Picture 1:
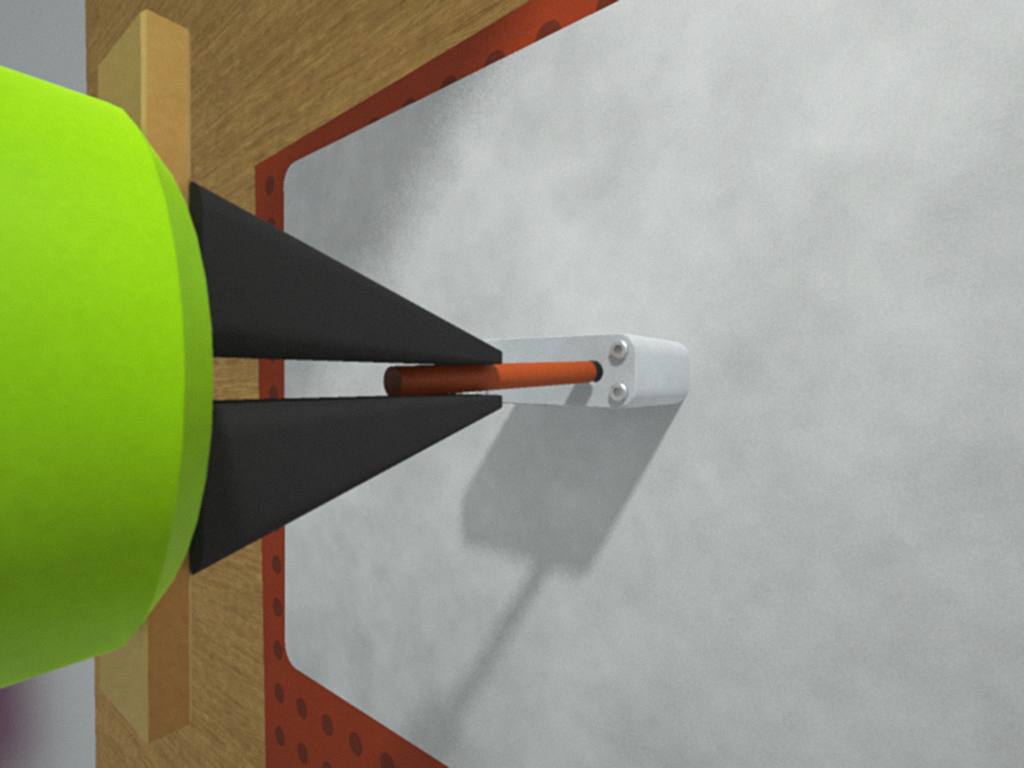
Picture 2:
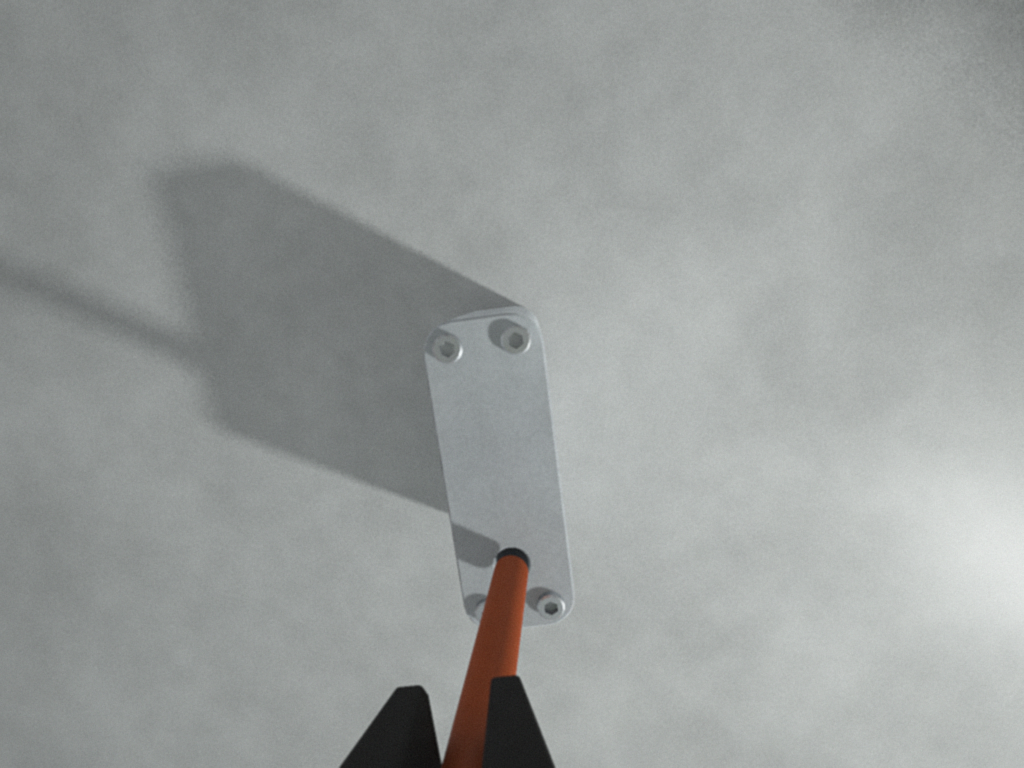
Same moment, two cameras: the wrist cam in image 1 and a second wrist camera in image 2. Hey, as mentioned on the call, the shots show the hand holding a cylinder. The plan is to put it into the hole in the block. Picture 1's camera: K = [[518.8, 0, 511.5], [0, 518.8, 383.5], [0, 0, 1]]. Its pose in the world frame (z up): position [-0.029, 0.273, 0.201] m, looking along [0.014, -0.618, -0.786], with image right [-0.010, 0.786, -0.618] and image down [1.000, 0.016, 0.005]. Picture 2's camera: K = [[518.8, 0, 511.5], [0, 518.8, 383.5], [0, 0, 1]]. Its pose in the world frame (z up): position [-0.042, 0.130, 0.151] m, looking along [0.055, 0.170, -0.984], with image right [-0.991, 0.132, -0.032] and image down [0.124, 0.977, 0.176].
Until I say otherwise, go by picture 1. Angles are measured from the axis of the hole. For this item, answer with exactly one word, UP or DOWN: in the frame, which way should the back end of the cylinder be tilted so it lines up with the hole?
UP
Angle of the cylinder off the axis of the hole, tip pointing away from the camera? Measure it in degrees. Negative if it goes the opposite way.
-5
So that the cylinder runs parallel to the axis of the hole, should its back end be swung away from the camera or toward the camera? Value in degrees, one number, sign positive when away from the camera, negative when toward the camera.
-5
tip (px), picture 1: (587, 371)
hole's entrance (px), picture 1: (592, 372)
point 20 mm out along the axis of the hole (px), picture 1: (559, 371)
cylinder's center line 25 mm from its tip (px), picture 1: (538, 374)
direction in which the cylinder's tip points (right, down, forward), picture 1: [0.68, -0.05, 0.73]
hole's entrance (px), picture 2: (511, 564)
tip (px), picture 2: (511, 572)
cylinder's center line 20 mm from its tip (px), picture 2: (500, 625)
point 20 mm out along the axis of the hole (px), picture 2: (508, 622)
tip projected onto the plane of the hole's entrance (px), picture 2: (511, 563)
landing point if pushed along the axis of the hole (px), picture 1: (592, 372)
